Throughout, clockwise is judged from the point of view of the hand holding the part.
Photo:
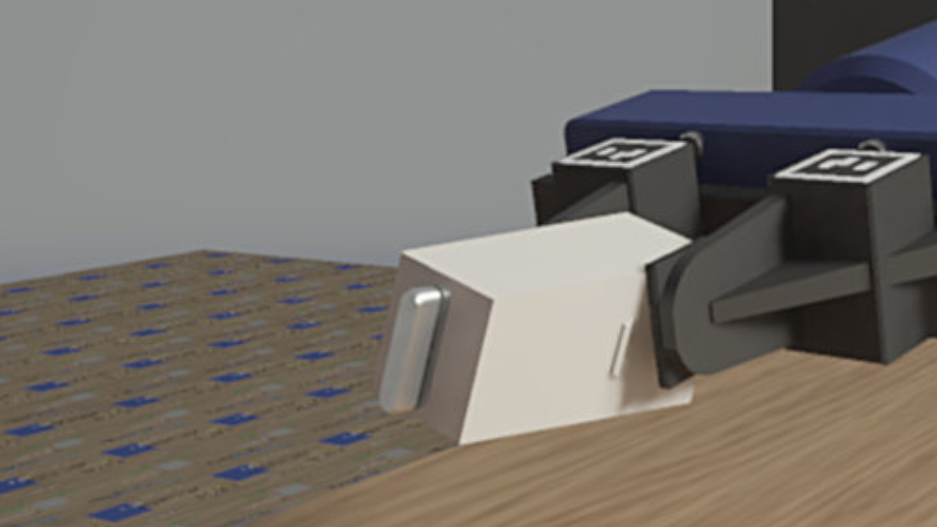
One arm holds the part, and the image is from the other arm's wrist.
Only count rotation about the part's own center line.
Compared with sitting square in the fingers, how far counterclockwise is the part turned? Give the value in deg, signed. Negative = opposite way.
16

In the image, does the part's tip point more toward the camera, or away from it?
toward
